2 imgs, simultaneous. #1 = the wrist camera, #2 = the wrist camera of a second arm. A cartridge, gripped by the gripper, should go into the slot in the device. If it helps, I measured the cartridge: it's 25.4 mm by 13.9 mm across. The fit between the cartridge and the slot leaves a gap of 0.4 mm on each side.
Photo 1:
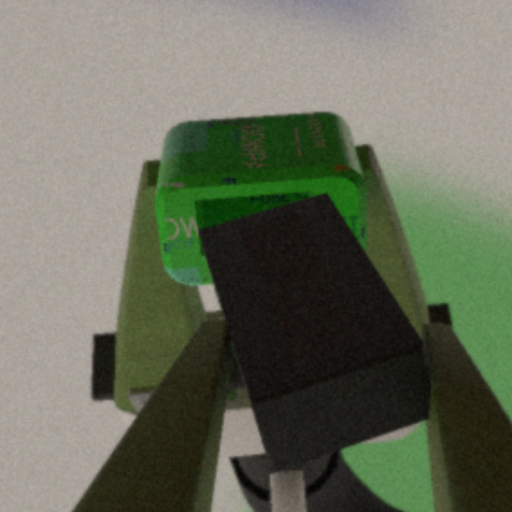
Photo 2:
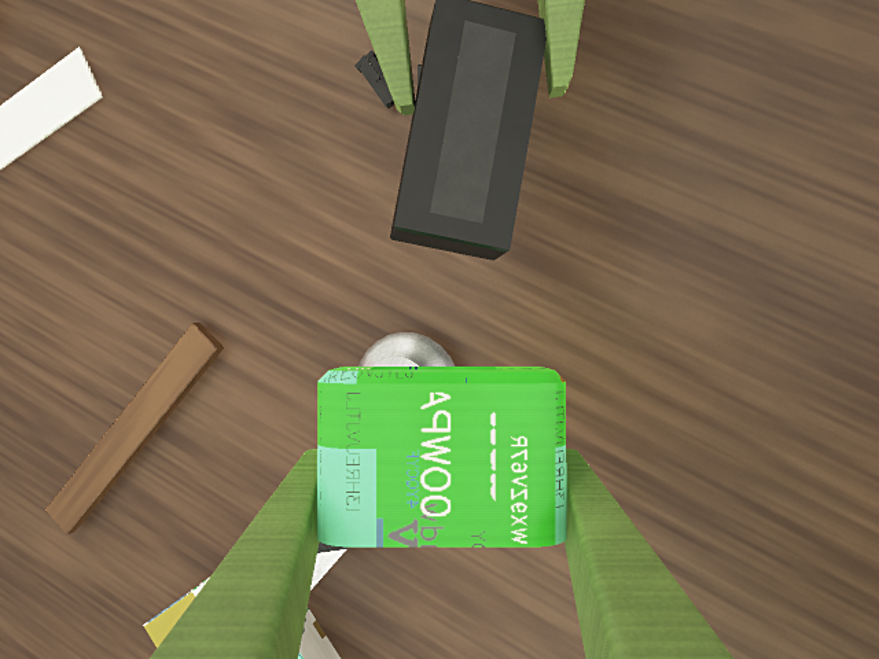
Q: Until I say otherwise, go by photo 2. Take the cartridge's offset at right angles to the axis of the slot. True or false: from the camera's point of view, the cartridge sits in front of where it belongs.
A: False

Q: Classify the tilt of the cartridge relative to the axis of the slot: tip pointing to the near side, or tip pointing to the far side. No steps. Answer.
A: near side

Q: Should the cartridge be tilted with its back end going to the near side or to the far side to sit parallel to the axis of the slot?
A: near side

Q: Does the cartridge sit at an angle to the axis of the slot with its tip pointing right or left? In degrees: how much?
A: 10 degrees left

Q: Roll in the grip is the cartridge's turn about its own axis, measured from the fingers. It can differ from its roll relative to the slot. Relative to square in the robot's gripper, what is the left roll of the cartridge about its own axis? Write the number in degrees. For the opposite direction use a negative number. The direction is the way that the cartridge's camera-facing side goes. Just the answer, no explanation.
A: -12

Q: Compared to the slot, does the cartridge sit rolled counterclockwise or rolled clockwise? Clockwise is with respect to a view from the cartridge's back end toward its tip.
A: counterclockwise

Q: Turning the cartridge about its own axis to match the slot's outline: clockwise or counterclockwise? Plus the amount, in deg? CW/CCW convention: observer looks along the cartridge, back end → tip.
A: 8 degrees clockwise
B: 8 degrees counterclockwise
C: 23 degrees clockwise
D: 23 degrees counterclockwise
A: A

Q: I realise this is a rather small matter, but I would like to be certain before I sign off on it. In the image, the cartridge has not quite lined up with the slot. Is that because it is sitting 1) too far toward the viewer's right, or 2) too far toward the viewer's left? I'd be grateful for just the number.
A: 1

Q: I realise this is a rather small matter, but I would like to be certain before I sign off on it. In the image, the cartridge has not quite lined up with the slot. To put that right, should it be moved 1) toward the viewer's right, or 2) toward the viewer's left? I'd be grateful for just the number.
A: 2

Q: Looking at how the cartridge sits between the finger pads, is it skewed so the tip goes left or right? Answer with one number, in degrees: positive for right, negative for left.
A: -16
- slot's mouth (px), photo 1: x=256, y=224
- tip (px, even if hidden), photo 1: x=270, y=240
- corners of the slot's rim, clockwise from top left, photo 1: x=194, y=200, x=313, y=191, x=315, y=247, x=201, y=256
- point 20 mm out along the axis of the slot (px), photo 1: x=258, y=273
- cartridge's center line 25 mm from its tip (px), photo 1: x=301, y=308
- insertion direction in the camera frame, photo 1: [-0.11, -0.47, 0.88]
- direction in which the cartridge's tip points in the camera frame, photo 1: [-0.28, -0.40, 0.87]
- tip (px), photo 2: x=447, y=246
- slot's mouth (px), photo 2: x=433, y=368
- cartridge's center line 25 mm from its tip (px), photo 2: x=466, y=137
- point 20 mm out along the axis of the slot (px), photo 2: x=433, y=270
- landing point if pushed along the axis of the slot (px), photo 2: x=447, y=366
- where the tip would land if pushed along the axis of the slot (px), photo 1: x=265, y=176
